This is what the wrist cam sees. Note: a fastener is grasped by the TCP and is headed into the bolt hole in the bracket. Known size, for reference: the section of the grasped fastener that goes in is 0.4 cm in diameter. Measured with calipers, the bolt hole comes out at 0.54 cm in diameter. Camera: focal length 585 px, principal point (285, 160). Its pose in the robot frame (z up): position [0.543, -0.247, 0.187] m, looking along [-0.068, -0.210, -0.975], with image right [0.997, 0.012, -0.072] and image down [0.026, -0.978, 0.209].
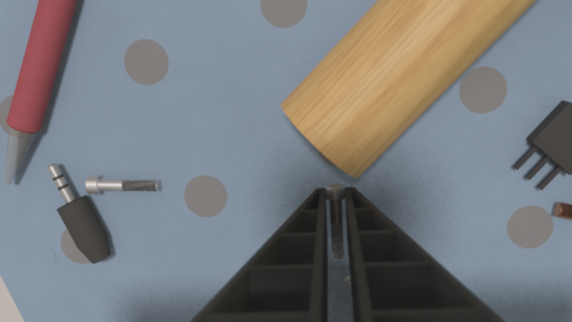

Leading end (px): (338, 257)
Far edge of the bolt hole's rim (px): (354, 276)
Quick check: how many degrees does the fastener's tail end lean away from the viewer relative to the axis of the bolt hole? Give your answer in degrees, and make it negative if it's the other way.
0.0
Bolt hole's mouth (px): (355, 279)
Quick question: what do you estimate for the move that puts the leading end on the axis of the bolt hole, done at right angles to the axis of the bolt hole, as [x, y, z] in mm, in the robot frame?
[5.0, 0.4, 3.1]
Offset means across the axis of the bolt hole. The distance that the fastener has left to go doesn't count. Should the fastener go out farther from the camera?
No
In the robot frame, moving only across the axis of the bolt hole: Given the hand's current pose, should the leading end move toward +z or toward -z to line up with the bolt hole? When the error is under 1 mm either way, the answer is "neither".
+z
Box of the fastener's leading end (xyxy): [331, 255, 344, 260]
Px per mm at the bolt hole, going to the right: 3.2
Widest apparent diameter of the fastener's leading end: 12 px
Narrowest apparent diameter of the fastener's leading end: 5 px
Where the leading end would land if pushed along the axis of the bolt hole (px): (338, 276)
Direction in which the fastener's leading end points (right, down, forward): [0.06, 0.98, 0.20]
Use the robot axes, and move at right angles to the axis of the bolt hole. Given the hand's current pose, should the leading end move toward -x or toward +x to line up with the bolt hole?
+x
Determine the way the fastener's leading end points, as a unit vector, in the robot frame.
[0.07, -1.00, 0.00]
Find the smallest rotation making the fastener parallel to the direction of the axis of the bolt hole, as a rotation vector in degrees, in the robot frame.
[0, 0, 0]
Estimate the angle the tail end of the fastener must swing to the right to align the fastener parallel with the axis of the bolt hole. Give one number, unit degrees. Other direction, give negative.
0.0
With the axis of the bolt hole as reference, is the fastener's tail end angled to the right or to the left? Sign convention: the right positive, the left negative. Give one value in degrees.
0.0
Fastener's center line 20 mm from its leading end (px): (335, 197)
